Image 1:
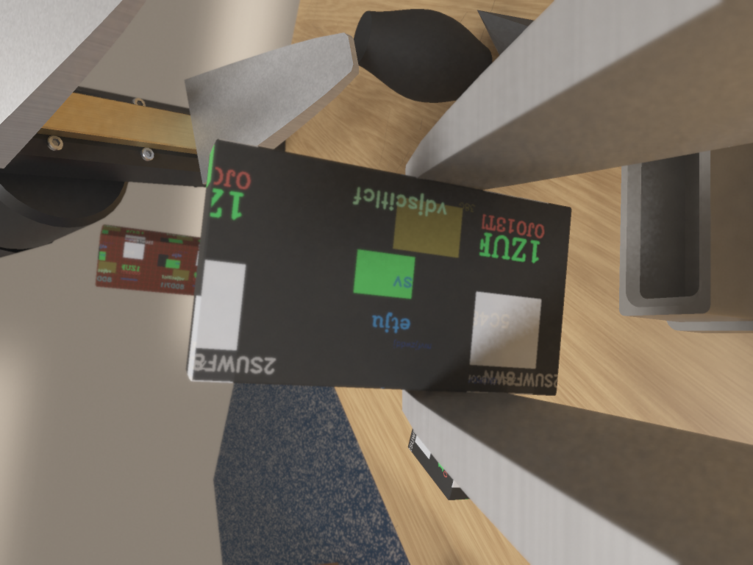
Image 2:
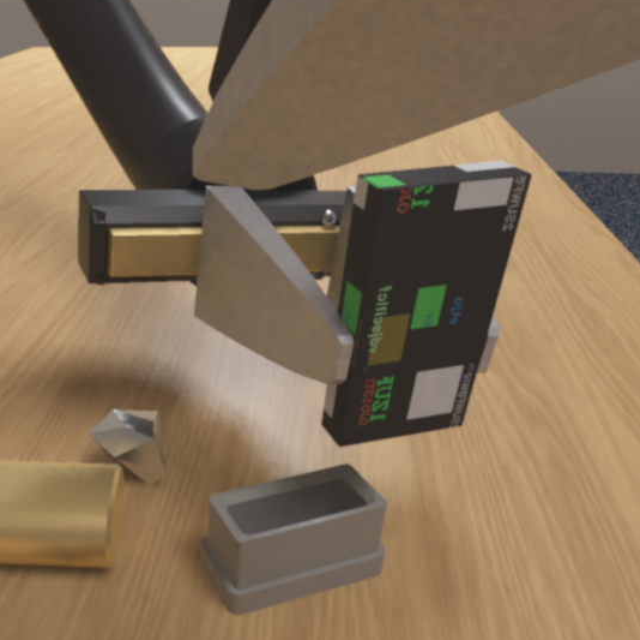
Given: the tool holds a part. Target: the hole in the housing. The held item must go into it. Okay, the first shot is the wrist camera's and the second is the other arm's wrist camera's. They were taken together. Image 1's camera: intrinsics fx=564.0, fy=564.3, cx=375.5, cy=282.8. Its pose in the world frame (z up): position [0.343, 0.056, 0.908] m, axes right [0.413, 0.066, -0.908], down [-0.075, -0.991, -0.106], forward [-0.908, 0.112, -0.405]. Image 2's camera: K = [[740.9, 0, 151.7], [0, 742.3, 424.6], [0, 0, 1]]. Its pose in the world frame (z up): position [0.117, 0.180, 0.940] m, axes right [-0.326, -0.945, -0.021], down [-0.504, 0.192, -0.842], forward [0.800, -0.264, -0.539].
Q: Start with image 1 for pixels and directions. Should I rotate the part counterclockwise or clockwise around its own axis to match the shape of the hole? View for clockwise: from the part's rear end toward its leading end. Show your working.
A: Across its leading end, its midline runs from (538, 391) to (553, 210)
Matched to the hole, that would run from (543, 392) to (549, 211)
So it's rolled about 4° clockwise
So: counterclockwise

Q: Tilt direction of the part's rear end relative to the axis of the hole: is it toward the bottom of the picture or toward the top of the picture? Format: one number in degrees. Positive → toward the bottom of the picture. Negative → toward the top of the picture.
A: 0

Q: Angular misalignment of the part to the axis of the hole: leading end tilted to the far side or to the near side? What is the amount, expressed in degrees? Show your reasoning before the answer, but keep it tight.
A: If it were straight, the part would be seen about 49° from end-on
It's seen about 52° from end-on
Its rear end leans 52 - 49 = 3° to the far side, so its leading end points to the near side
So: near side, 3°

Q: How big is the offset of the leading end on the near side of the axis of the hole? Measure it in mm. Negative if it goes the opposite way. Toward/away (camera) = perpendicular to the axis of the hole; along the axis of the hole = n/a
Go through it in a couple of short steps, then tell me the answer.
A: Image 1: leading end at (546, 300), hole at (661, 204)
Image 2: leading end at (391, 425), hole at (297, 500)
Let g be the gap along the axis, d the offset away from image 1's camera, and s the offset downward in image 1
s ≈ 23.2 mm
In image 1 it looks 14.2 mm out along the axis: 0.66 g + 0.75 d - 0.1 s = 14.2
In image 2 it looks 22.8 mm out along the axis: 0.79 g - 0.59 d + 0.18 s = 22.8
Solving: g = 24.2 mm, d = 0.8 mm
So: -0.8
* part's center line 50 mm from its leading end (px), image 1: (302, 271)
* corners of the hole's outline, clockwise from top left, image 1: (635, 125), (692, 103), (692, 294), (633, 298)
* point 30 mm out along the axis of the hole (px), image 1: (550, 178)
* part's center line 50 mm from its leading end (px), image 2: (429, 246)
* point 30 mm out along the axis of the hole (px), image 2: (307, 410)
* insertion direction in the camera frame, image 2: [0.02, 0.84, 0.54]
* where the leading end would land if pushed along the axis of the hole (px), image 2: (378, 496)
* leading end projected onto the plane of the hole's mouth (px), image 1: (633, 310)
